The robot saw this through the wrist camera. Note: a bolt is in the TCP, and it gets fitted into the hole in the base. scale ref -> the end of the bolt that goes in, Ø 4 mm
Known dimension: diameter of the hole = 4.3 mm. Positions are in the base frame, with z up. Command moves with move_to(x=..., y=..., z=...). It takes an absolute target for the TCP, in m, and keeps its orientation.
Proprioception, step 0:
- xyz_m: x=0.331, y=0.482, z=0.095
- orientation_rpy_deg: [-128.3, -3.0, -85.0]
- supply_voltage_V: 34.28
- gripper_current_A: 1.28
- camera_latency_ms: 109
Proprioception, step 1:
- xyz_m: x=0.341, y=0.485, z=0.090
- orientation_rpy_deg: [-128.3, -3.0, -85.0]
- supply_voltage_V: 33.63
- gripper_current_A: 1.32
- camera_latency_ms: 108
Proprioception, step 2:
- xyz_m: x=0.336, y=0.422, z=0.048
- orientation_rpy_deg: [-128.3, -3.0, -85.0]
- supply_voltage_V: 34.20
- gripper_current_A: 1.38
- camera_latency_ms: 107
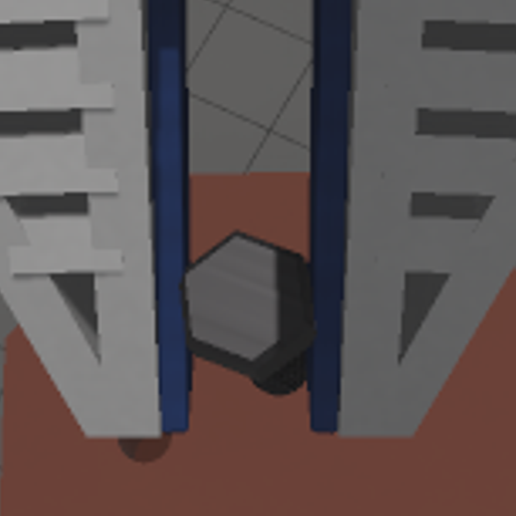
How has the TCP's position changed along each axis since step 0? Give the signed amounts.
x=0.005, y=-0.060, z=-0.047

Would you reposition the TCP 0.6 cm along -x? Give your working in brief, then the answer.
Now at x=0.336, y=0.422, z=0.048
Move by x=-0.006, y=0.000, z=0.000
x: 0.336 - 0.006 = 0.330
y: 0.422 + 0.000 = 0.422
z: 0.048 + 0.000 = 0.048
Final answer: move_to(x=0.330, y=0.422, z=0.048)
